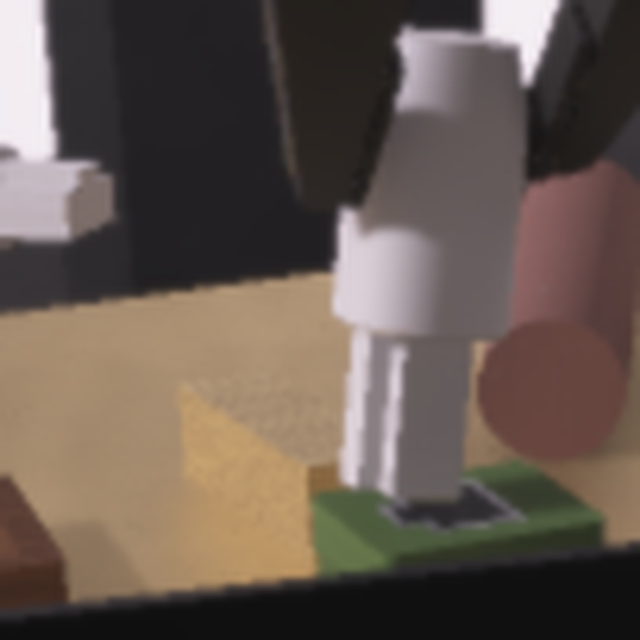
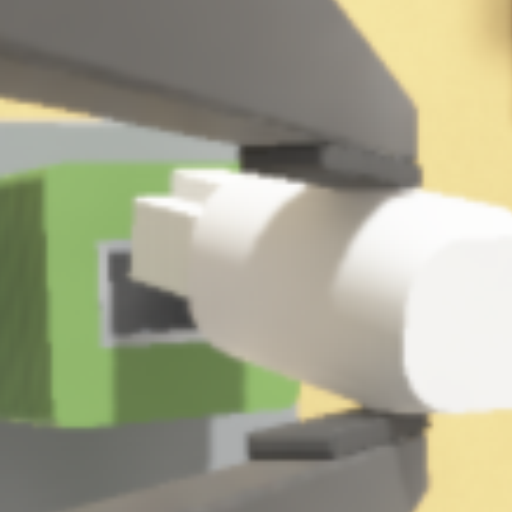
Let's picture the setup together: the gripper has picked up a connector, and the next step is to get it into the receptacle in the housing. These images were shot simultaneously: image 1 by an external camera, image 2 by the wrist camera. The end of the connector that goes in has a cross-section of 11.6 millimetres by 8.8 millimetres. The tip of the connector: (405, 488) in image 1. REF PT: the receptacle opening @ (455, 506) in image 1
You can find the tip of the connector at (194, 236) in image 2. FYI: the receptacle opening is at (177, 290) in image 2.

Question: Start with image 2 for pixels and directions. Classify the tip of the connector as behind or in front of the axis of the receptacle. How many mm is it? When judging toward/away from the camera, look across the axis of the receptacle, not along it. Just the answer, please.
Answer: Behind, 0.9 mm

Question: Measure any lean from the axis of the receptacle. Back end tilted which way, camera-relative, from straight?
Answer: Away from the camera.

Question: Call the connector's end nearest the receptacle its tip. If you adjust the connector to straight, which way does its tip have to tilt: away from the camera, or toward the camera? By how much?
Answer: Away from the camera, 4 degrees
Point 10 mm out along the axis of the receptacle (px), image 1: (448, 403)
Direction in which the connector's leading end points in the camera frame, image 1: [-0.08, 0.98, 0.16]
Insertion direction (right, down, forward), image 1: [0.09, 0.96, 0.27]
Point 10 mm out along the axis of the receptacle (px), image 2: (227, 287)
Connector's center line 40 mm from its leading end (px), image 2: (476, 318)
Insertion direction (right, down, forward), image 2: [-0.58, 0.04, 0.81]
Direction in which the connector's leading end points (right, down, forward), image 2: [-0.63, -0.14, 0.76]
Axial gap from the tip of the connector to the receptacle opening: 2.3 mm
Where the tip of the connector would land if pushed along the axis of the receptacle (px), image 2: (183, 237)
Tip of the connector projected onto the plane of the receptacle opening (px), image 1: (407, 512)
